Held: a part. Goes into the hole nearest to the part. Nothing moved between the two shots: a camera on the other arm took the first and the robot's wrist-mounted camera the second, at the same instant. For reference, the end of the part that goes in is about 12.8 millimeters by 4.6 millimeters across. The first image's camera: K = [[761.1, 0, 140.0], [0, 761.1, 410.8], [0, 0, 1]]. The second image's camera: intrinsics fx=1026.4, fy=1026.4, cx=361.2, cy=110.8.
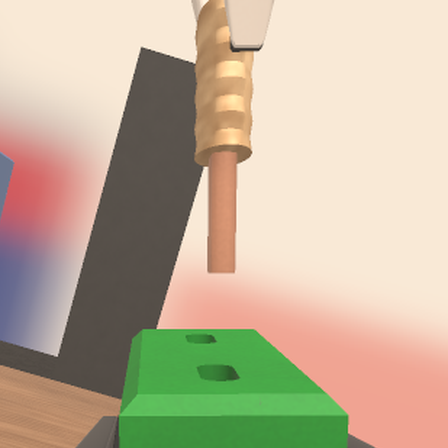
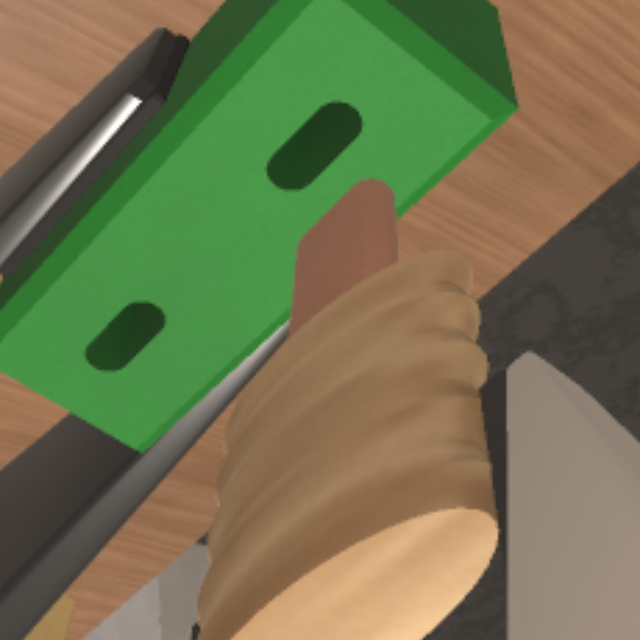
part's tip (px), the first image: [220, 273]
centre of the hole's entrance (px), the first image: [200, 338]
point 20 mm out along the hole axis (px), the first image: [201, 232]
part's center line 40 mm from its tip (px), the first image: [223, 49]
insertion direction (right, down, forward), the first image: [0.01, 0.97, 0.22]
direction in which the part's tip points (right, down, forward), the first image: [0.01, 0.98, 0.18]
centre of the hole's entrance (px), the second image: [313, 147]
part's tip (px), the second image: [345, 221]
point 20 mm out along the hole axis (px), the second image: [299, 258]
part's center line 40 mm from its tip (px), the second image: [337, 557]
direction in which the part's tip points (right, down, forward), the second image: [0.00, -0.47, 0.89]
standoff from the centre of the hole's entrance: 12.3 mm
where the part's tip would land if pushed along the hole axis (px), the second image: [350, 157]
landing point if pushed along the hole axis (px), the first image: [219, 337]
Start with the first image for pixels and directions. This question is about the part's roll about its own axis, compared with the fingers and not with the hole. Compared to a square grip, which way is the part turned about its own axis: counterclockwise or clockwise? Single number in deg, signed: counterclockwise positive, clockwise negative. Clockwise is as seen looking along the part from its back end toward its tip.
0
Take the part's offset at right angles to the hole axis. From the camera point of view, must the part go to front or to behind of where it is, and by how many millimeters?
To front, 2.0 mm
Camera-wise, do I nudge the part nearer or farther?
nearer
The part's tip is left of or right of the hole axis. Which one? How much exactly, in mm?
right, 3.7 mm
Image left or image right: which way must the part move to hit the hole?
Image left
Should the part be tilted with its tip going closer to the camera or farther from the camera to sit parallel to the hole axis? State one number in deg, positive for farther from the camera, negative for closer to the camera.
2
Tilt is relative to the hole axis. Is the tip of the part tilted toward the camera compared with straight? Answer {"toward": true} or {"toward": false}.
{"toward": true}
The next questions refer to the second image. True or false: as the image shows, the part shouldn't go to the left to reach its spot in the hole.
False
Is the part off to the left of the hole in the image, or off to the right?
It's off to the right.
